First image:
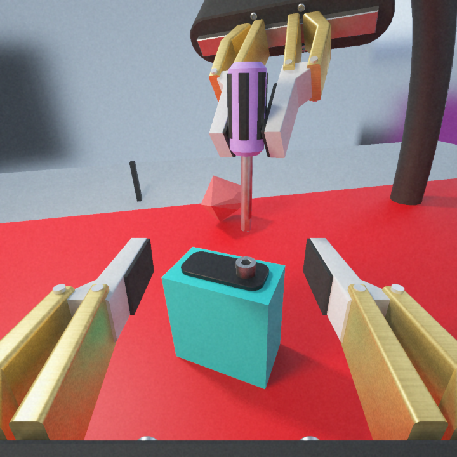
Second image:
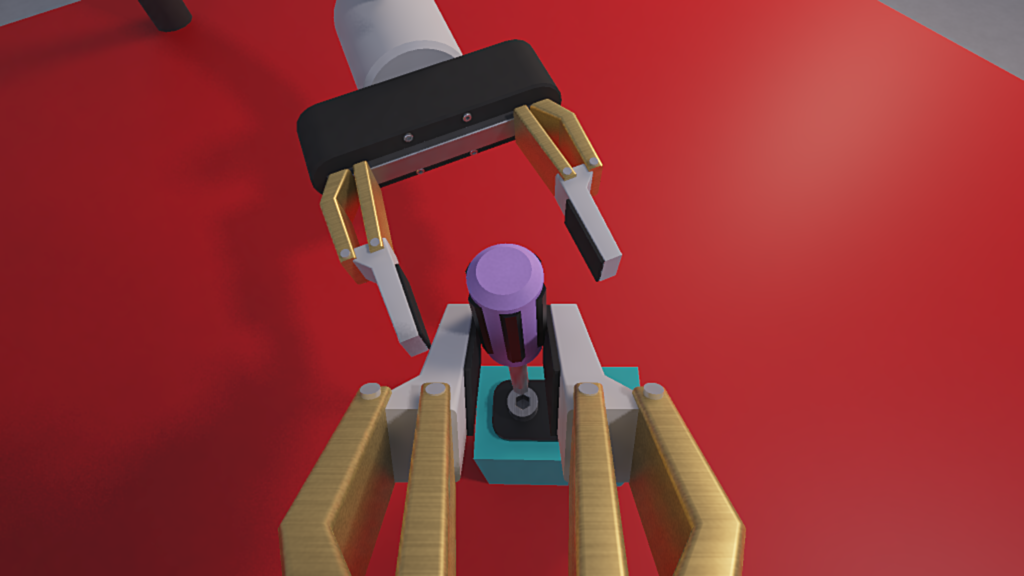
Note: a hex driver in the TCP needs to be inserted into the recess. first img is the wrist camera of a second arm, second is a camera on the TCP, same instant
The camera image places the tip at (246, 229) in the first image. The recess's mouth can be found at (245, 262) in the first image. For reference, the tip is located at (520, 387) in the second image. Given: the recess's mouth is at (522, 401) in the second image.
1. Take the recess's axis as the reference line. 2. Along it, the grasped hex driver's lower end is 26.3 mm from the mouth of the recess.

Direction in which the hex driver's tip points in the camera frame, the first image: [0.02, 0.89, 0.46]
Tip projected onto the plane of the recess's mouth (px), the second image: (522, 404)
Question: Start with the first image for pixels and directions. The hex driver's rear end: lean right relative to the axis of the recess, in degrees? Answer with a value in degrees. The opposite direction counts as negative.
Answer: +1
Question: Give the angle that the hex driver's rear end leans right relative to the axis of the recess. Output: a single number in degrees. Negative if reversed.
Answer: +1
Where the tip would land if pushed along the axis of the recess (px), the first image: (246, 261)
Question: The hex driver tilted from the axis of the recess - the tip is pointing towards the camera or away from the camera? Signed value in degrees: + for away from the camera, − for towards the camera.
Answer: 0
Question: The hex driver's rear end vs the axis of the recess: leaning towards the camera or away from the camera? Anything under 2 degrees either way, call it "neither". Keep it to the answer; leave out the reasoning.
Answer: neither
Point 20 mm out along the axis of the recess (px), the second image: (521, 388)
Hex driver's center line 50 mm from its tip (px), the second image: (514, 345)
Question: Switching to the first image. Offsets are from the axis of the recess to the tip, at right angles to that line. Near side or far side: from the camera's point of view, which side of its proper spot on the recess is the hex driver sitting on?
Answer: Far side
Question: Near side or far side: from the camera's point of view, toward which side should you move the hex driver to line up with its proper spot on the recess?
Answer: Near side
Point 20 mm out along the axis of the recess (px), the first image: (245, 238)
